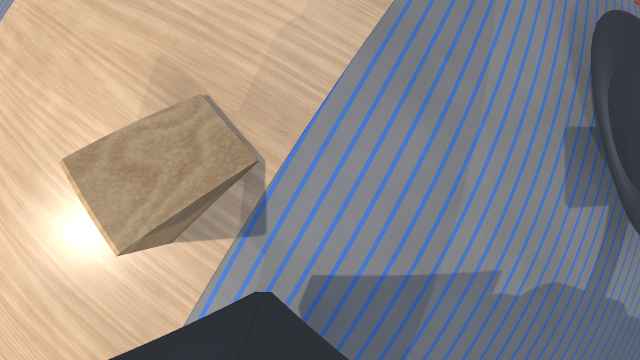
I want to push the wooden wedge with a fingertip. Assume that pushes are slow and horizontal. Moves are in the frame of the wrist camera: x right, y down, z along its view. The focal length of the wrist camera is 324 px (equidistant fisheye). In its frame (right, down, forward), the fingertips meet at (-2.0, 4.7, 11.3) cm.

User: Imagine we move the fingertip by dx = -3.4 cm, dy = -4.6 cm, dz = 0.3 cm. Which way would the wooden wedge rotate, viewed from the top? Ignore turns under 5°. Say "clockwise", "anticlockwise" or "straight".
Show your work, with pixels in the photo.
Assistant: The push goes from (265, 306) to (177, 182).
In the photo, it goes mostly up.
The center of mass is at (157, 177).
The push's line passes right of the center of mass.
Pushing up, right of the center of mass, turns it counterclockwise.
Answer: anticlockwise

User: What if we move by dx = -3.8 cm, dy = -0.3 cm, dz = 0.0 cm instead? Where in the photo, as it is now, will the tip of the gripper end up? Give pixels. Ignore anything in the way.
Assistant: (171, 291)

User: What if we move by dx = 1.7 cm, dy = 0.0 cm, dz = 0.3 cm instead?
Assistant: (310, 304)

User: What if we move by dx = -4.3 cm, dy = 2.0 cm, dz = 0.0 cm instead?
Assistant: (167, 340)
